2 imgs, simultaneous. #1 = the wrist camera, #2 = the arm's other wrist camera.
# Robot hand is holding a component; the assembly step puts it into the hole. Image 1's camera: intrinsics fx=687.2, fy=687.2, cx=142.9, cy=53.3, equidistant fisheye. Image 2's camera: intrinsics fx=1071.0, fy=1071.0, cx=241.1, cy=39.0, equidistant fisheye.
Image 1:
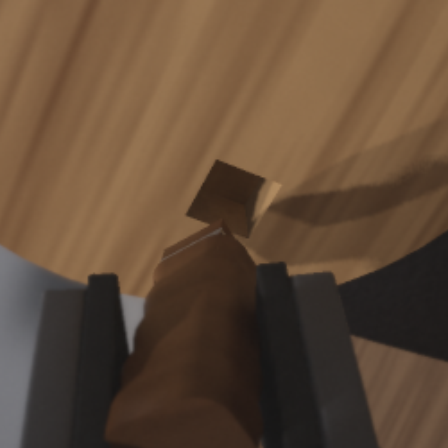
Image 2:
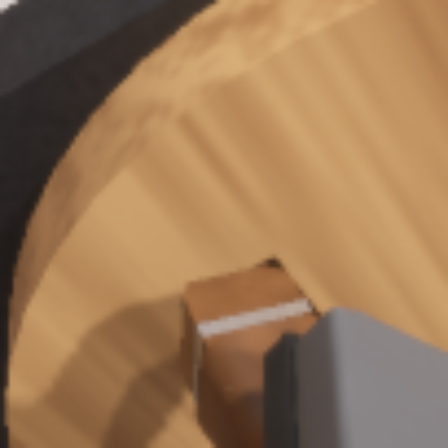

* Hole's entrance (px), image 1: x=233, y=200
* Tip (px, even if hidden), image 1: x=211, y=253
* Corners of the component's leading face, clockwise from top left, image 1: x=178, y=245, x=220, y=222, x=245, y=261, x=203, y=282
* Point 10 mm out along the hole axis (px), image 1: x=238, y=257
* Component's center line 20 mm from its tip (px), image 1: x=196, y=354
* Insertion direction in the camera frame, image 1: [0.06, -0.36, 0.93]
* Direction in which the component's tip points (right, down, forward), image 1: [0.15, -0.14, 0.98]
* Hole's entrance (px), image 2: x=252, y=312
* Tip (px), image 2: x=223, y=301
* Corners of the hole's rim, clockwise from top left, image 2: x=177, y=303, x=274, y=255, x=325, y=319, x=232, y=364
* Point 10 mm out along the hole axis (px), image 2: x=274, y=420
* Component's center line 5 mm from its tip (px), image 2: x=251, y=356
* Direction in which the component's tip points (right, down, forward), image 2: [-0.36, -0.52, 0.78]
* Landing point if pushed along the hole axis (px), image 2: x=217, y=268
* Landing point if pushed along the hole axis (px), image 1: x=211, y=235
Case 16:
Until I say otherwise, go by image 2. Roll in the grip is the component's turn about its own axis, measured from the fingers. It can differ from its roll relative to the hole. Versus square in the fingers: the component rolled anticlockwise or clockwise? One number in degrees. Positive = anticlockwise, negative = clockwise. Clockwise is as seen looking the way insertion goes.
29
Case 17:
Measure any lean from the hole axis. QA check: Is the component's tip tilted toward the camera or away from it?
The tip is tilted 5° toward the camera.
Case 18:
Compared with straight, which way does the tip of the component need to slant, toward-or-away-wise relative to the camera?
Away from the camera
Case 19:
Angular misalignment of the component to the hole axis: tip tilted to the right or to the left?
Left
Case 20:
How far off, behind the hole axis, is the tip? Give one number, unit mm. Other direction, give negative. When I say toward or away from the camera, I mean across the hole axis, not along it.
-4.8
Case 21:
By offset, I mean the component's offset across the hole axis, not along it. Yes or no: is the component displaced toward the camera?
Yes
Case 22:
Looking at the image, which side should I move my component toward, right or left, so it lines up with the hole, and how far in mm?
Right, 1.8 mm
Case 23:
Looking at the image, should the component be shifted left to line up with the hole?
No
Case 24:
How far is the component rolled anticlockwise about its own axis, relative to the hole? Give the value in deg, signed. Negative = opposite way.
-32
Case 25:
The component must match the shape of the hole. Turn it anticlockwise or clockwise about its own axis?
Anticlockwise
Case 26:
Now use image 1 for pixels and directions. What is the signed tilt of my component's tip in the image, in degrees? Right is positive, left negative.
4°
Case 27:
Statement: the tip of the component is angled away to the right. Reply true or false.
true
